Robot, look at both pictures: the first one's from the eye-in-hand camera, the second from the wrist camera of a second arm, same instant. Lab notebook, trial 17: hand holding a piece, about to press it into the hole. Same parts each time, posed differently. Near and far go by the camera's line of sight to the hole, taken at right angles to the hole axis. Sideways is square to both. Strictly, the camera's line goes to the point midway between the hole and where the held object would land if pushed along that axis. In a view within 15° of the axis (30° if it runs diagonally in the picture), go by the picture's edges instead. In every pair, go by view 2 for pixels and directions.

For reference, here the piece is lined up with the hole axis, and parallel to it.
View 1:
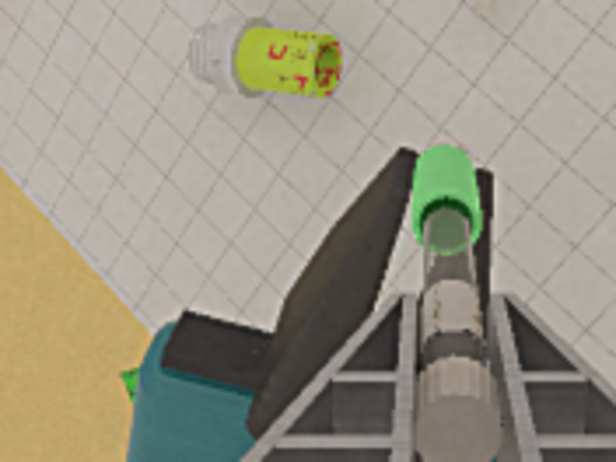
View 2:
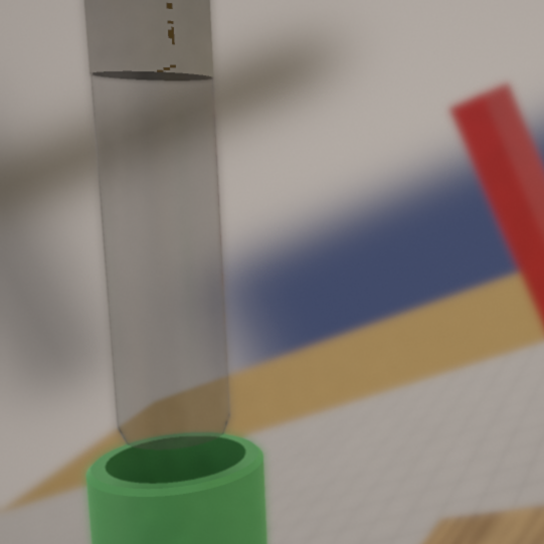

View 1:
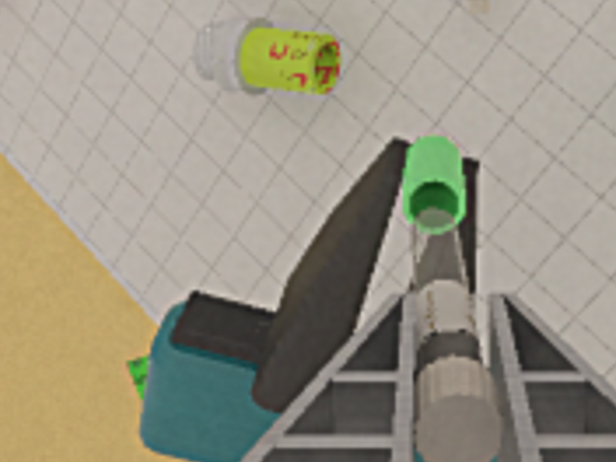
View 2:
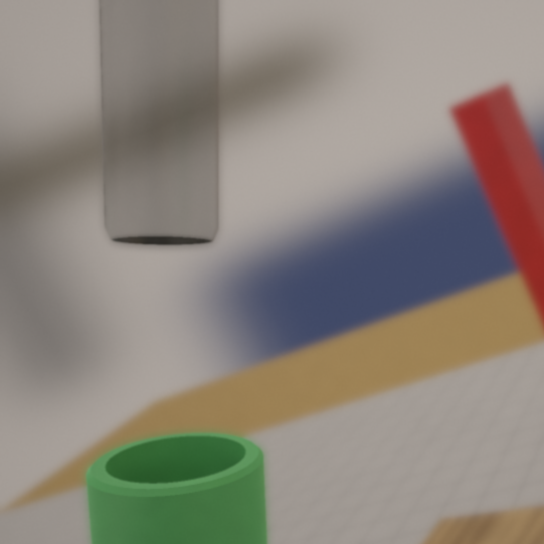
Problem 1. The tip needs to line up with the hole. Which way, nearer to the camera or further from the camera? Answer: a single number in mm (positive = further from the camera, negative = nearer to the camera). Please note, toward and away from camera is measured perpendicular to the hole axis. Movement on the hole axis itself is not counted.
-2.6
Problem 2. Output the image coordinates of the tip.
(162, 240)
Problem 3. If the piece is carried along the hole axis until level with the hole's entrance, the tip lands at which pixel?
(175, 446)
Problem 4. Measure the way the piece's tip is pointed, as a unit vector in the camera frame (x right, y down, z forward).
[-0.05, 0.99, 0.16]

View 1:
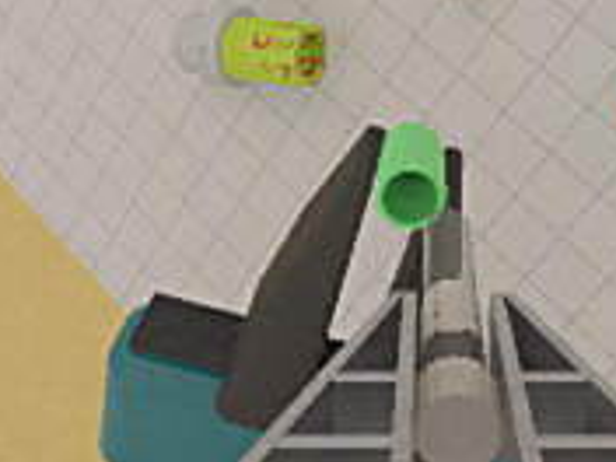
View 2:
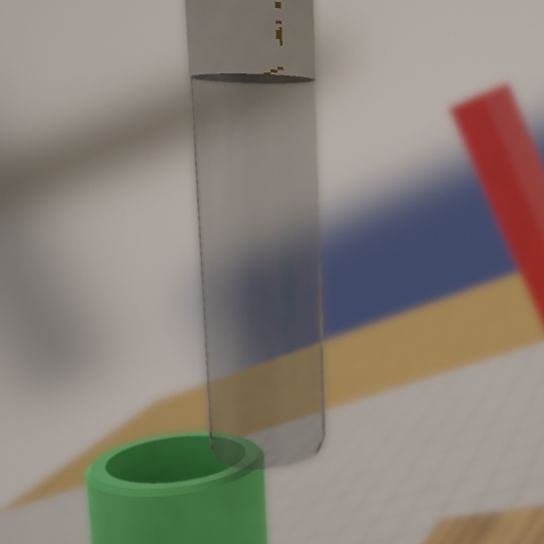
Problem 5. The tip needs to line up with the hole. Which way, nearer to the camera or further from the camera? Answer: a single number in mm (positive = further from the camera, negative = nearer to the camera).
+5.0
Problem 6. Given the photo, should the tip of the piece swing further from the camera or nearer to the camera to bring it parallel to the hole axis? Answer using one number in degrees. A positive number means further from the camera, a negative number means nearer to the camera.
0
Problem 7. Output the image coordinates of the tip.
(269, 450)
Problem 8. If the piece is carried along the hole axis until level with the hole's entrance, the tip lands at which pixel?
(270, 471)
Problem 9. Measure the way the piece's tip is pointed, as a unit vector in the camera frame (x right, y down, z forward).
[0.00, 0.98, 0.18]

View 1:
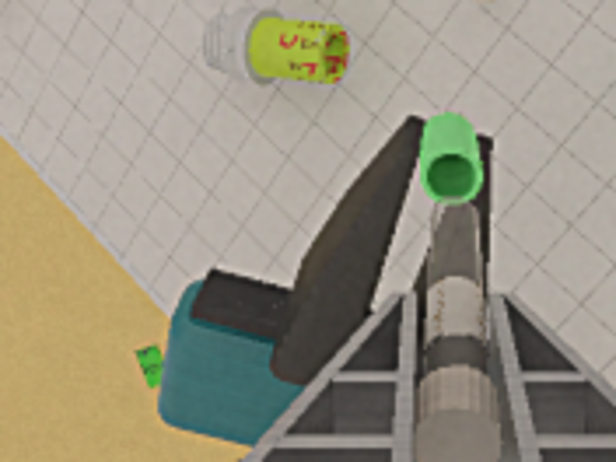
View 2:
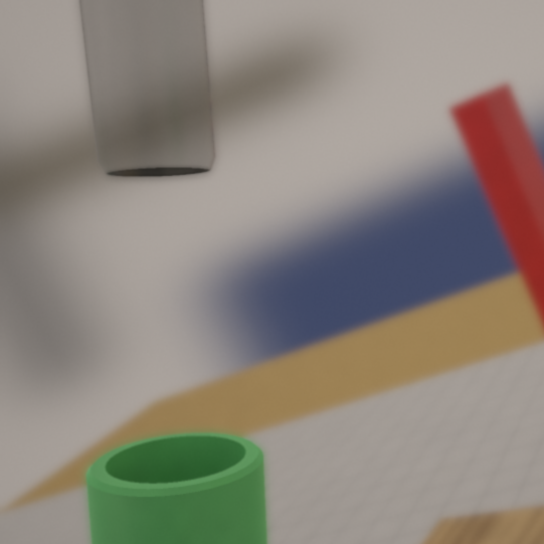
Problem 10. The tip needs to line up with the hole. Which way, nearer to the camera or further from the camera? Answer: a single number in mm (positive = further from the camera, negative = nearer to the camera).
-1.4
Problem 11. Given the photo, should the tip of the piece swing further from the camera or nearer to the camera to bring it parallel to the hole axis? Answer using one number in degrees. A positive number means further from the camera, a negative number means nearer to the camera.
-4
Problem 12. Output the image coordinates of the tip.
(159, 171)
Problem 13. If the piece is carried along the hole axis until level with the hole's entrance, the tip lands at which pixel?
(176, 451)
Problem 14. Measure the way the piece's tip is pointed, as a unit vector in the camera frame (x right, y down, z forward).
[0.00, 0.97, 0.26]

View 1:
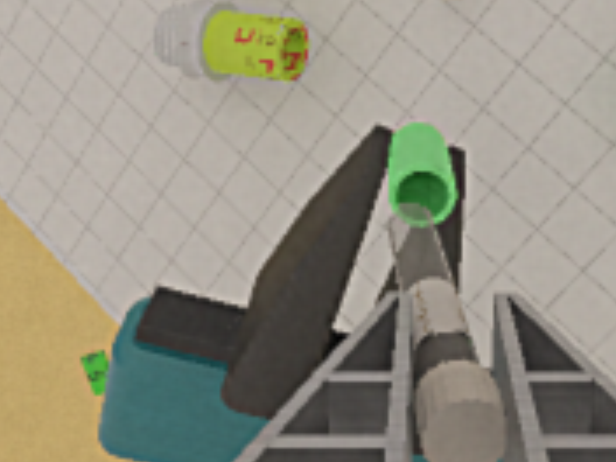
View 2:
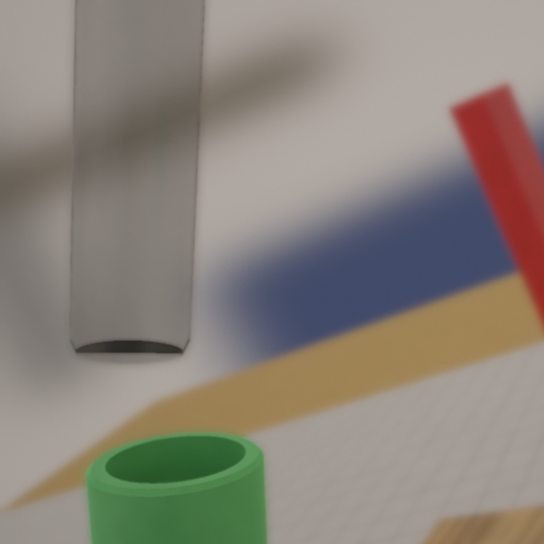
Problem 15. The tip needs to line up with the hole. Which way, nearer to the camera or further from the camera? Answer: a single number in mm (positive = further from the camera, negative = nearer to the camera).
+0.9
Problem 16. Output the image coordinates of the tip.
(130, 351)
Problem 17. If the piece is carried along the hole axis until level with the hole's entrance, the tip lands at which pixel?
(139, 466)
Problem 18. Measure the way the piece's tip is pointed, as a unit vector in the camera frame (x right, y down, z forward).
[-0.10, 0.98, 0.17]
